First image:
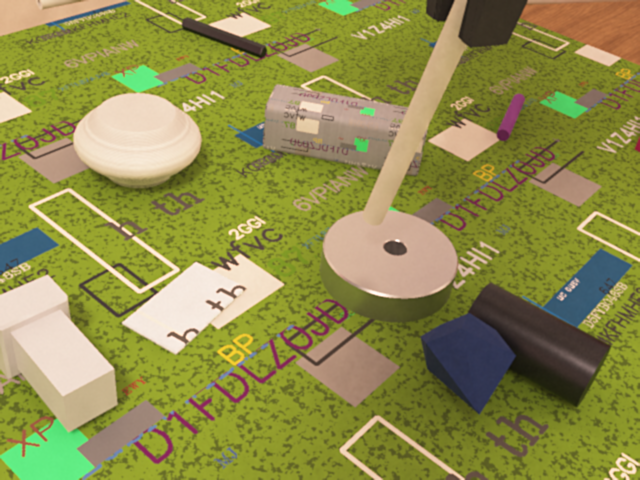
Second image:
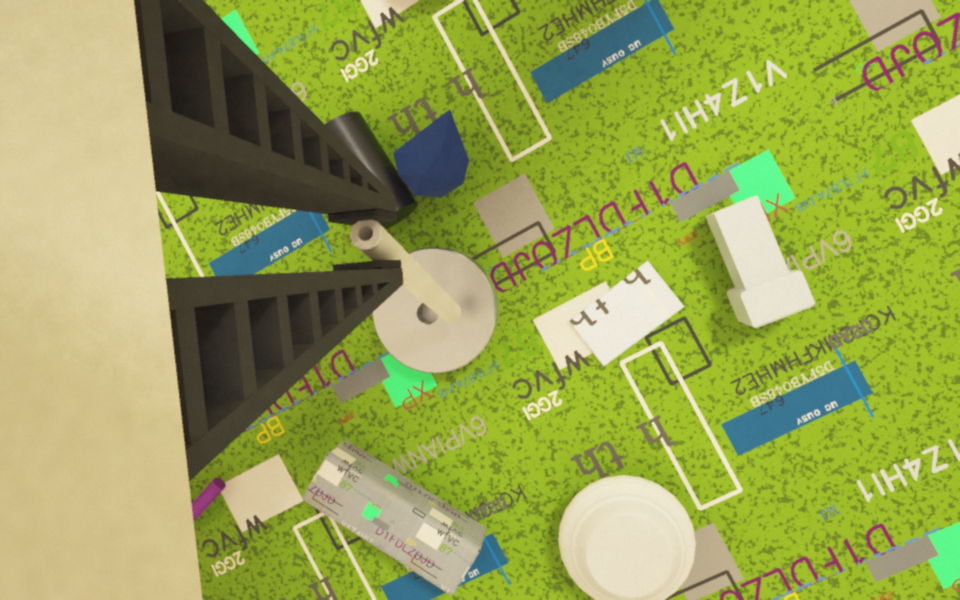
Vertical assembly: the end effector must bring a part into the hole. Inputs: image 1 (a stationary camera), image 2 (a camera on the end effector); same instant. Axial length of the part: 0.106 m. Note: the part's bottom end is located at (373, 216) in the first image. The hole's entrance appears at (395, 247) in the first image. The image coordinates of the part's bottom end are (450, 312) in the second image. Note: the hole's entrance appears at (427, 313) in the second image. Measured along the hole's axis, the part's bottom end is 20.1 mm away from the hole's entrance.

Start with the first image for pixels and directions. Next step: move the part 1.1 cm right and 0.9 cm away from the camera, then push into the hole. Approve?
No. Swing the part's rear end 9 degrees left and 13 degrees away from the camera, pivoting on its leading end. Then make that move, and slide it straight in.
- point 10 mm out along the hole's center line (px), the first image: (399, 228)
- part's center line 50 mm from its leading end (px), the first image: (413, 127)
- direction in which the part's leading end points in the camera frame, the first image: [-0.22, 0.58, 0.78]
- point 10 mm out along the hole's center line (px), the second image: (422, 314)
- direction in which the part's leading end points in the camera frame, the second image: [0.16, 0.21, 0.96]
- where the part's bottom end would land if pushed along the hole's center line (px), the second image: (459, 308)
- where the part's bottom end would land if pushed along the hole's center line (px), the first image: (365, 256)
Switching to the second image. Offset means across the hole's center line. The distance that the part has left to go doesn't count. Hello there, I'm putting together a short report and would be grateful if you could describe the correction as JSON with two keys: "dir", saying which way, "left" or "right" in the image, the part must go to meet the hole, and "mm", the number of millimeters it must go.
{"dir": "left", "mm": 14}
